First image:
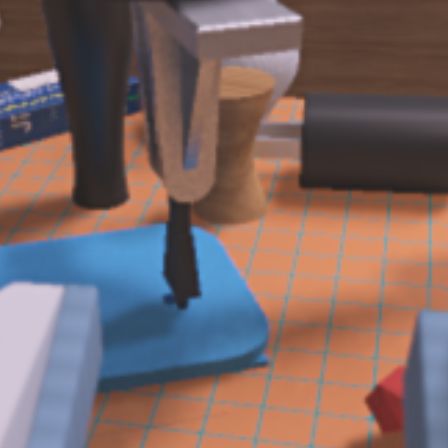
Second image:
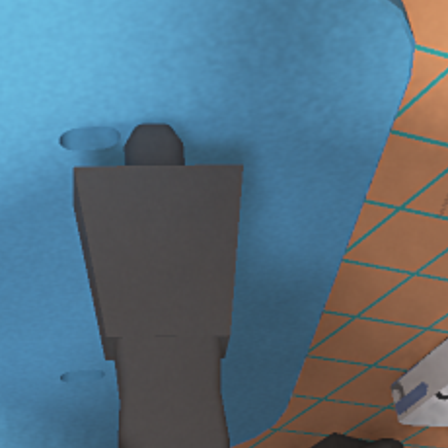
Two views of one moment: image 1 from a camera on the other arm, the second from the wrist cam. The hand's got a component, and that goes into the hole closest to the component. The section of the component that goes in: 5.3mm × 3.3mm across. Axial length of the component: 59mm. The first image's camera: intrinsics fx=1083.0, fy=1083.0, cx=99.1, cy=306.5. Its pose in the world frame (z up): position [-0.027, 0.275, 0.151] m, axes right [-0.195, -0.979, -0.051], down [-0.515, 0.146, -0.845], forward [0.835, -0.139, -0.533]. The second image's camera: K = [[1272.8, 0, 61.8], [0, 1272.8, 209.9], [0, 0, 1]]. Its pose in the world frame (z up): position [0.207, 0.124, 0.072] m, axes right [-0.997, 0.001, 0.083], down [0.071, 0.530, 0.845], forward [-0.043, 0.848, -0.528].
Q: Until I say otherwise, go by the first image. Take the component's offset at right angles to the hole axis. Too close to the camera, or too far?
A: Too close.
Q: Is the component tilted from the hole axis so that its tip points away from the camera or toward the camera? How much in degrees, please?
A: Toward, 4 degrees
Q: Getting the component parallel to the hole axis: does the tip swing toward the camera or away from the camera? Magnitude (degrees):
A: Away, 4 degrees
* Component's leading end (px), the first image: [182, 307]
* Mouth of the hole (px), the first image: [170, 299]
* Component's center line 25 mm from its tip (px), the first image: [179, 214]
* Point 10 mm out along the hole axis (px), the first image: [169, 265]
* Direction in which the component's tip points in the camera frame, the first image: [0.06, 0.88, 0.47]
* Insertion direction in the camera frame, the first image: [0.05, 0.84, 0.53]
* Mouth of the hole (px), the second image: [89, 138]
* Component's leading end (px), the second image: [152, 130]
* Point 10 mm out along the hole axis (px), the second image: [100, 232]
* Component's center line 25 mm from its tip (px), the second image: [169, 387]
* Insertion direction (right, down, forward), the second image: [-0.08, -0.85, 0.53]
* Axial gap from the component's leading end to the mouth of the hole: 1 mm
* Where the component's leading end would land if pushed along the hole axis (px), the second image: [151, 123]
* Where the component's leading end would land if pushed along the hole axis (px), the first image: [182, 309]
